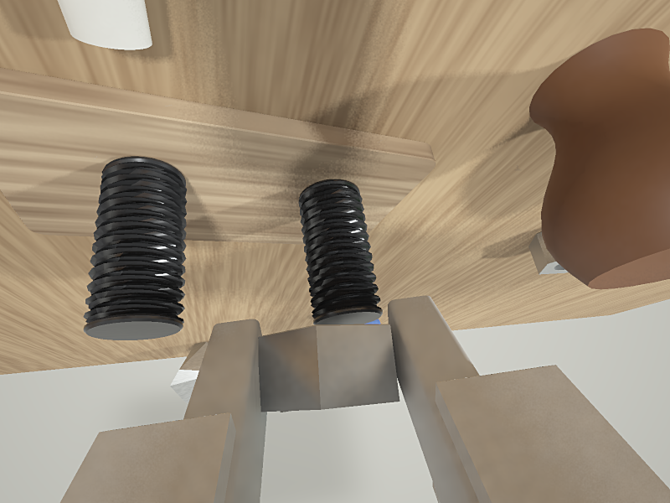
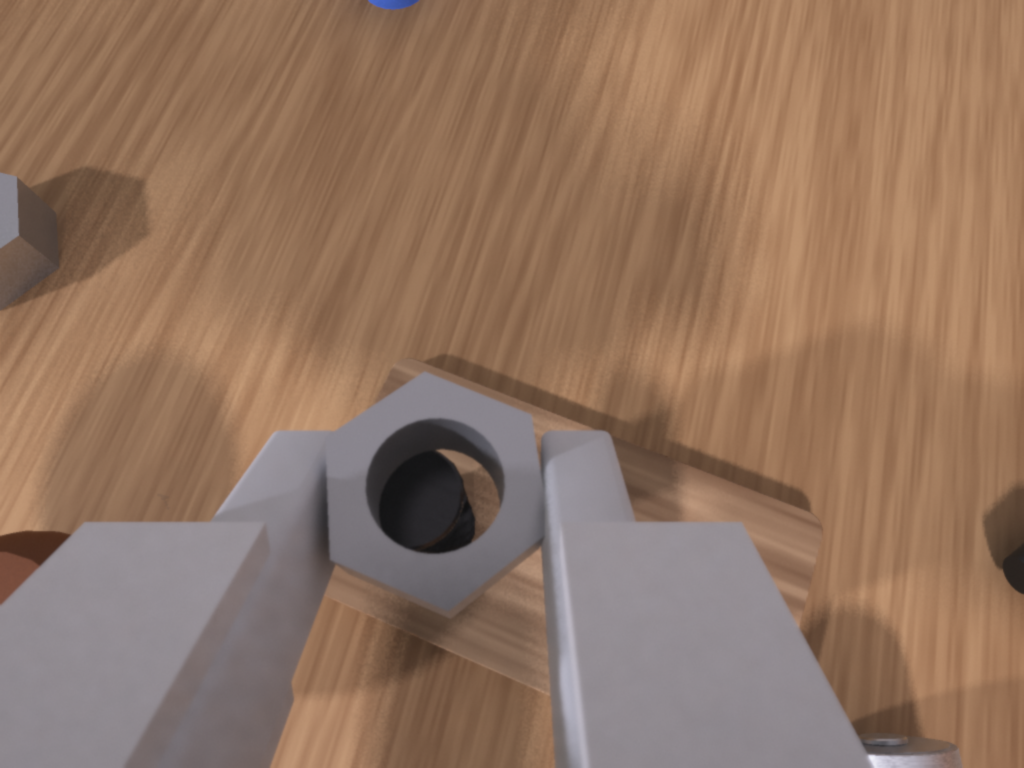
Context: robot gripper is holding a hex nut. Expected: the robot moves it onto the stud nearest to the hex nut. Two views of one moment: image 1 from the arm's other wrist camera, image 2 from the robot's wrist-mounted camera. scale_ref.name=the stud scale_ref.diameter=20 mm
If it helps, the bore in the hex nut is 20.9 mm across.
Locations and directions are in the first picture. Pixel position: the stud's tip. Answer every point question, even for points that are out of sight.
[348, 320]

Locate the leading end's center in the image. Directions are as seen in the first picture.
[328, 334]

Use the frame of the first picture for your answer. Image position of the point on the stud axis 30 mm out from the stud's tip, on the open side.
[366, 442]

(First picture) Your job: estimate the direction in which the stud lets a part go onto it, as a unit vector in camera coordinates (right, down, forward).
[-0.14, -0.92, 0.38]

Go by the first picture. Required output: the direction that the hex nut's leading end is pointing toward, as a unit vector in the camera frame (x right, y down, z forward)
[-0.07, -0.94, 0.34]

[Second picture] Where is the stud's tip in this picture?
[409, 495]

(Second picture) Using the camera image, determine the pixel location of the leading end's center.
[439, 507]

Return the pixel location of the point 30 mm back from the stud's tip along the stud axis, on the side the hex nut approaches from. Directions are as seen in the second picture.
[379, 455]

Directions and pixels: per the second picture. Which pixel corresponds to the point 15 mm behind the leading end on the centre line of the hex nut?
[436, 486]

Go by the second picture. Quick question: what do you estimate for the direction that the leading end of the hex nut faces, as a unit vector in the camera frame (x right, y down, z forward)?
[-0.06, 0.38, 0.92]

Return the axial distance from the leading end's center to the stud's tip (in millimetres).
3.5 mm

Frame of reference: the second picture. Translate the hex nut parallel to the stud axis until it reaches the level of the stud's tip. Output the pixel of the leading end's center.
[441, 510]

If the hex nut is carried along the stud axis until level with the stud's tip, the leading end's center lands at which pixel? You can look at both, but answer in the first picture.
[327, 321]

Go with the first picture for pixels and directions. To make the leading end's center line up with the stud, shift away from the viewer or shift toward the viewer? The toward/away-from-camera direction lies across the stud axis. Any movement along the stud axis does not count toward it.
away

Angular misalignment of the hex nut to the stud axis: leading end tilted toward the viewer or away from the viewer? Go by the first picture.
toward

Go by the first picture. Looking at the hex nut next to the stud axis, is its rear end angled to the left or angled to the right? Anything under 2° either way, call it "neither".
left

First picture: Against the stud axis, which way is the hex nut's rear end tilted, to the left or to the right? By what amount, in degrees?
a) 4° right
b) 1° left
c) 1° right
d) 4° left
d

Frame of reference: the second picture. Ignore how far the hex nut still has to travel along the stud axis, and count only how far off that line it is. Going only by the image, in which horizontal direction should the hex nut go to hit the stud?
Leftward

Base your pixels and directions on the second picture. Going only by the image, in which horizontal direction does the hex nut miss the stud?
Rightward

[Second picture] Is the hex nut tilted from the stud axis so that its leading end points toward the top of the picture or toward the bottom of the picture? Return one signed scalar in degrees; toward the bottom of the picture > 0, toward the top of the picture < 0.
+2

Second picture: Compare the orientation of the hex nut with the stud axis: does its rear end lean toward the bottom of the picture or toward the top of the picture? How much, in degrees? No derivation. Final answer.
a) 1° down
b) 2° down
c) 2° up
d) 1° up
c
